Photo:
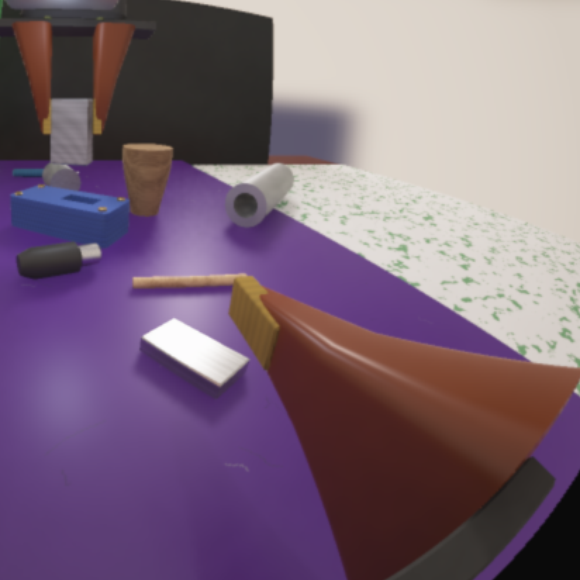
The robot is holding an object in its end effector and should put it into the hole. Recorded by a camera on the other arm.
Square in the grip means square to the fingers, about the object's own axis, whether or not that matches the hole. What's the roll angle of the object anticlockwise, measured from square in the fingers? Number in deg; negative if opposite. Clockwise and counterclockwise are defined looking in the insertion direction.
-20.1

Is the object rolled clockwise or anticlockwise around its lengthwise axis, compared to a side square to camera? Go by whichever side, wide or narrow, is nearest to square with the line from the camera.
clockwise

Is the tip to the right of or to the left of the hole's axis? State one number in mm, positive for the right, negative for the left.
-6.5

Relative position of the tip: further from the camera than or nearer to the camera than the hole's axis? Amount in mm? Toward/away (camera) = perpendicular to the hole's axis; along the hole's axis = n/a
Unclear from this view: somewhere between 11.0 mm nearer and 4.0 mm further. I'd look again from closer, or from another side.
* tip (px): (71, 163)
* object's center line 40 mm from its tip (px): (72, 102)
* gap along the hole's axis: 25.3 mm
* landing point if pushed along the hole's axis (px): (71, 200)
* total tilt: 0.0°
